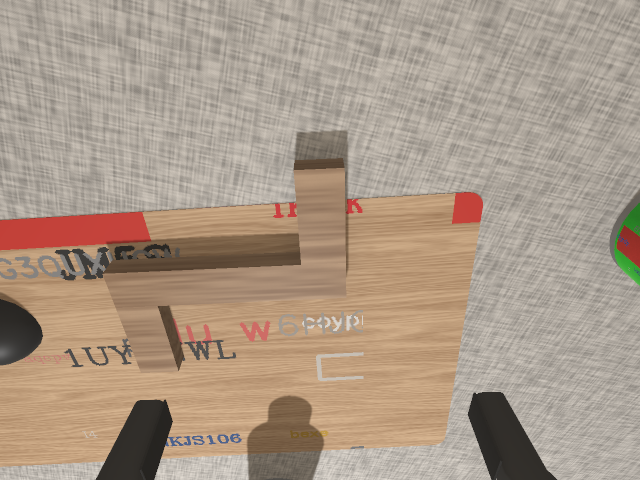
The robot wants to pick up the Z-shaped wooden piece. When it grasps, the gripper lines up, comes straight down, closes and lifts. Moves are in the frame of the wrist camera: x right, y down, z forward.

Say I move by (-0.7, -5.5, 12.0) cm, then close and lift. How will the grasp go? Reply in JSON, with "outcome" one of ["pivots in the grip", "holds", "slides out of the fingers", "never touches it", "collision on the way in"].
{"outcome": "holds"}

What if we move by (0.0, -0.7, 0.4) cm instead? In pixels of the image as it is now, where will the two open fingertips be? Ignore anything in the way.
(174, 382) and (465, 376)
